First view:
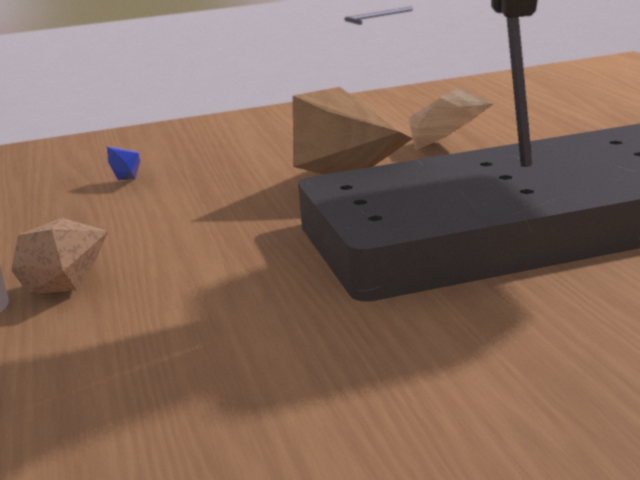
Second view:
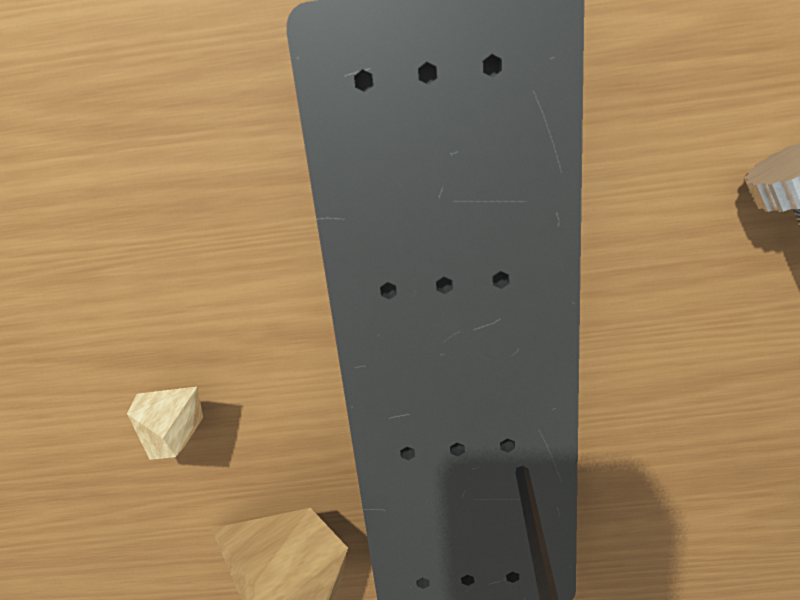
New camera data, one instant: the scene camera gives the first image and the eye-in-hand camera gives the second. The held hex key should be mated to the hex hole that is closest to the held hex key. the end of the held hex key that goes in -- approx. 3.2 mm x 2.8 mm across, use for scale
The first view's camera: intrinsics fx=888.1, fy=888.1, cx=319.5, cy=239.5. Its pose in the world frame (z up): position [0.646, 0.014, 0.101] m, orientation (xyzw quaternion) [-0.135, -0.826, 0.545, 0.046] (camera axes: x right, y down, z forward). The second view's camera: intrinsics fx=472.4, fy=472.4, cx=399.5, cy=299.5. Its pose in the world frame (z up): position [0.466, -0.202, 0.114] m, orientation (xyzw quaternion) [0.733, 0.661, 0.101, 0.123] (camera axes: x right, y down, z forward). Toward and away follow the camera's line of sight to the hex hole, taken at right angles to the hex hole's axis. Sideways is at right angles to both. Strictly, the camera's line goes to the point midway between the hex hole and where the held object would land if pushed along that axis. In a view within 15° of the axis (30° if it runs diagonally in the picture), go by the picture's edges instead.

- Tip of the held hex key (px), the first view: (526, 165)
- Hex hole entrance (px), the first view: (526, 191)
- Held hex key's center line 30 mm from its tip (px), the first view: (515, 50)
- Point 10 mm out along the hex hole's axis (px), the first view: (527, 155)
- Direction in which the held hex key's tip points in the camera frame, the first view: [0.17, 0.92, 0.35]
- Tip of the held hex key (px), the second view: (521, 470)
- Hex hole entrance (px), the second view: (507, 445)
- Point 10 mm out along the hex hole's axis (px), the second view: (516, 472)
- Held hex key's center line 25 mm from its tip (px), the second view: (542, 569)
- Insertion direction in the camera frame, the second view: [0.02, -0.31, 0.95]
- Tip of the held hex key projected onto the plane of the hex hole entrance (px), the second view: (514, 448)
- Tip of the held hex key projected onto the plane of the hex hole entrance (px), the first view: (525, 194)

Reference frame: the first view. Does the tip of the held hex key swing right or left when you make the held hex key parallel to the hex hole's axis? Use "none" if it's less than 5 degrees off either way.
Left

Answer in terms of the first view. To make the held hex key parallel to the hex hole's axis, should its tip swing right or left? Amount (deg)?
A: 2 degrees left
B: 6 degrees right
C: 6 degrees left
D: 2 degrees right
C

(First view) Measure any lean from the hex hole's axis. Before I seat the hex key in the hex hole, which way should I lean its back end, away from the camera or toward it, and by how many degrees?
Toward the camera, by 2 degrees.

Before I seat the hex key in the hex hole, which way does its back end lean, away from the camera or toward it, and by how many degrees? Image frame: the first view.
Away from the camera, by 2 degrees.

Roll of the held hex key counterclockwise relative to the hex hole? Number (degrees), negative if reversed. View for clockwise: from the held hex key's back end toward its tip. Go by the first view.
-6

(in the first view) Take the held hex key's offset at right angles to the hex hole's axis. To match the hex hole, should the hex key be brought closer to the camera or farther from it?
Farther

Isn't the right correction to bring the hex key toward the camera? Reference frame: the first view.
No

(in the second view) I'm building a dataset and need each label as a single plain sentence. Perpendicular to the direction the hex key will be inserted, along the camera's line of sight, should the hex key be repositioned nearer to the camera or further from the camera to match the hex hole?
It should be repositioned nearer to the camera.

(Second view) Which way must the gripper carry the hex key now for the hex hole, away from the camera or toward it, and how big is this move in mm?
Toward the camera, 1.5 mm.
